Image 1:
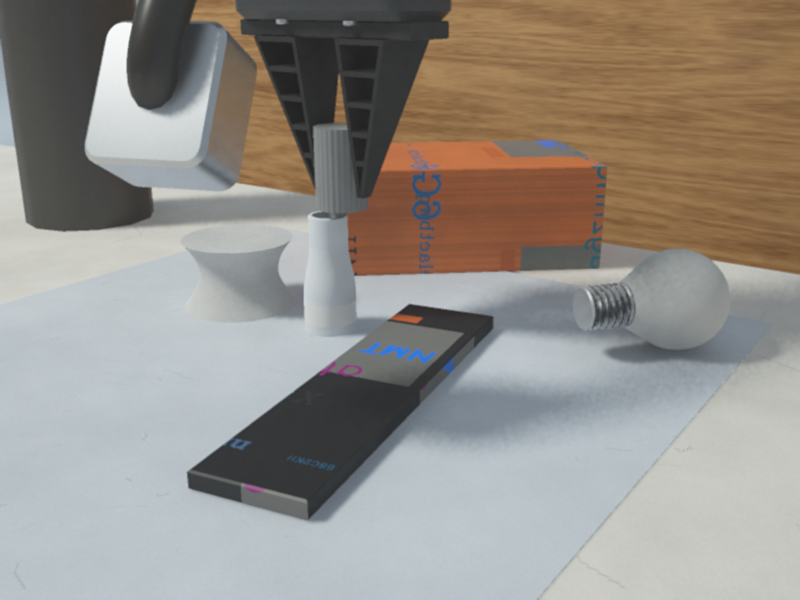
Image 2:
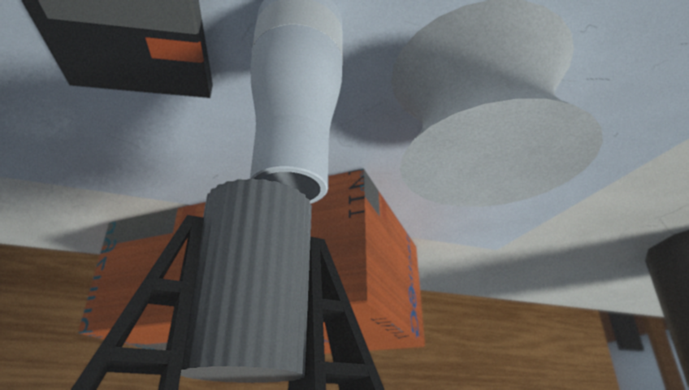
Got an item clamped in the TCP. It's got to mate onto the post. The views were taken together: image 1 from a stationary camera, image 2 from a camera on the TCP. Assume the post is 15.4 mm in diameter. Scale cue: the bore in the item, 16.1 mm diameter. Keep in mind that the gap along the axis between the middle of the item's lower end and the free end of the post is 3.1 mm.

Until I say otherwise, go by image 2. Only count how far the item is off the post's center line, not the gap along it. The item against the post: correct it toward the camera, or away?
toward the camera

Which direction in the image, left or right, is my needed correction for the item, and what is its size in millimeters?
Right, 5.3 mm

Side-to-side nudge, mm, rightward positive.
5.3 mm
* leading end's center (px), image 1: [342, 207]
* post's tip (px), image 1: [327, 214]
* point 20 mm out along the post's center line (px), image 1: [326, 163]
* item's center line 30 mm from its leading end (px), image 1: [340, 129]
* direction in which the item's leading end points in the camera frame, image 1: [0.00, 0.94, 0.33]
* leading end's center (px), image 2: [259, 205]
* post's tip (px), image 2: [288, 188]
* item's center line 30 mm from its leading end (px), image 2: [242, 367]
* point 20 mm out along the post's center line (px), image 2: [281, 287]
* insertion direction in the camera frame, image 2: [0.00, -0.87, 0.49]
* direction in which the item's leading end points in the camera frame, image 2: [0.00, -0.87, 0.49]
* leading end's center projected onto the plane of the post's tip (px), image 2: [261, 191]
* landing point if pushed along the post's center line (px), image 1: [342, 215]
